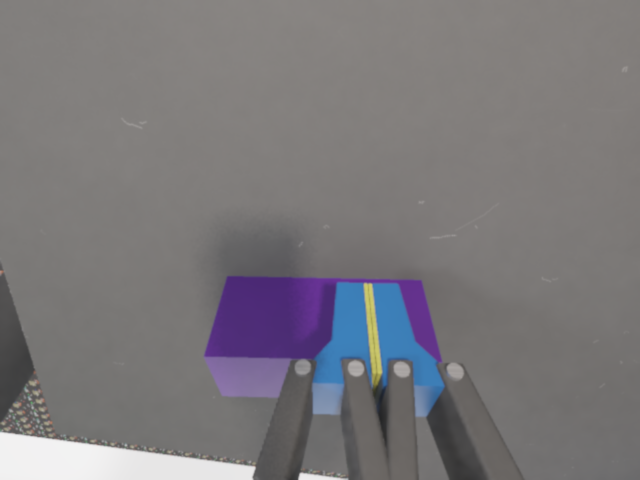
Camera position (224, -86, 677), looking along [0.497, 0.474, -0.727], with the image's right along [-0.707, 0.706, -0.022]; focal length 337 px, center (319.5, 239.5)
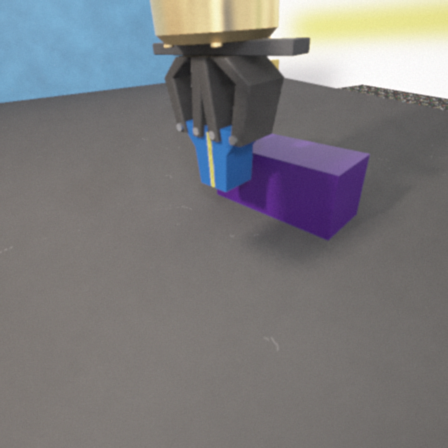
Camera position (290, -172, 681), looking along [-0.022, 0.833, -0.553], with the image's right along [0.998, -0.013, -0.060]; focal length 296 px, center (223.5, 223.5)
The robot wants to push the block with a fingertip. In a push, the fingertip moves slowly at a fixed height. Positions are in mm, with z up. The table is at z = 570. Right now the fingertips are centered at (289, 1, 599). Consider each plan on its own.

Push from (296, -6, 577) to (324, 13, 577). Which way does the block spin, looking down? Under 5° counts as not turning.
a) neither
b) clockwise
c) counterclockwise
a

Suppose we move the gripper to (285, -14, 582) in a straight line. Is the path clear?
Yes

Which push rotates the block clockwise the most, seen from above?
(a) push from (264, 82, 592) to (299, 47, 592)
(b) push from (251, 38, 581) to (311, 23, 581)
(b)

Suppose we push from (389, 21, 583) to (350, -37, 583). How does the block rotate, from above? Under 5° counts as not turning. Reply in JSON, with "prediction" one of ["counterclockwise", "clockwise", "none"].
{"prediction": "clockwise"}

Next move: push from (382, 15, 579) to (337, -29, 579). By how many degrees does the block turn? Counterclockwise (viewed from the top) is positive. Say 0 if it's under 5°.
-55

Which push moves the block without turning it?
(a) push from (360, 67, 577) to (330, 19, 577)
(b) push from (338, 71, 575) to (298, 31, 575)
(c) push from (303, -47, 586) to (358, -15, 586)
(a)

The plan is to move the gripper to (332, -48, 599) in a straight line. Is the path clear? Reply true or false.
true

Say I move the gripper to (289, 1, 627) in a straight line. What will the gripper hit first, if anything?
Nothing
